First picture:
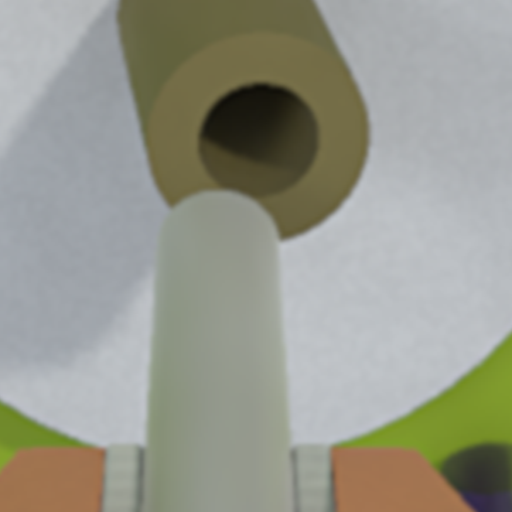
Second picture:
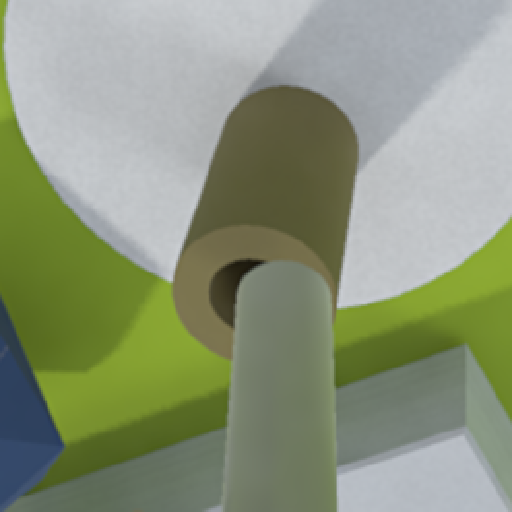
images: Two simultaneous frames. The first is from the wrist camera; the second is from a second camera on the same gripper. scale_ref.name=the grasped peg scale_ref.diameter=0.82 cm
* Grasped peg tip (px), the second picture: [283, 300]
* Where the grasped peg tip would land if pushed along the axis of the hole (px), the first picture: [207, 209]
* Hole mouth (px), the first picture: [258, 140]

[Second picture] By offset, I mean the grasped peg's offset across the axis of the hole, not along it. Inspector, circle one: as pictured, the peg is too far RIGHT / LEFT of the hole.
Right

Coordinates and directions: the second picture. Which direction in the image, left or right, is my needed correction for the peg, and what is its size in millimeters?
Left, 3 mm
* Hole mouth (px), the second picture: [253, 297]
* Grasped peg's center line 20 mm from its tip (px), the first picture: [218, 387]

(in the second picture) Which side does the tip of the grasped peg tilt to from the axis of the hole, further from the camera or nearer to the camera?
Further

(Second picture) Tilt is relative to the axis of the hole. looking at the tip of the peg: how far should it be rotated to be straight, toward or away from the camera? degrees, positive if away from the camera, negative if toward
-2°
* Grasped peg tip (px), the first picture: [218, 248]
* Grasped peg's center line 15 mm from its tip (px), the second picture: [281, 418]
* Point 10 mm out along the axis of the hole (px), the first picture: [278, 195]
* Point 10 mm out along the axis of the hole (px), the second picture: [236, 366]
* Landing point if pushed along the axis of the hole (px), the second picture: [292, 256]

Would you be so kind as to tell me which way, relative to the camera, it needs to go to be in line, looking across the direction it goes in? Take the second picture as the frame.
Away from the camera

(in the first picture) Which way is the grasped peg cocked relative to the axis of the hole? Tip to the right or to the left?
Right

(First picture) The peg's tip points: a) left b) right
b

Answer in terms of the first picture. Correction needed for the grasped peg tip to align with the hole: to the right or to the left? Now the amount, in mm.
5 mm right
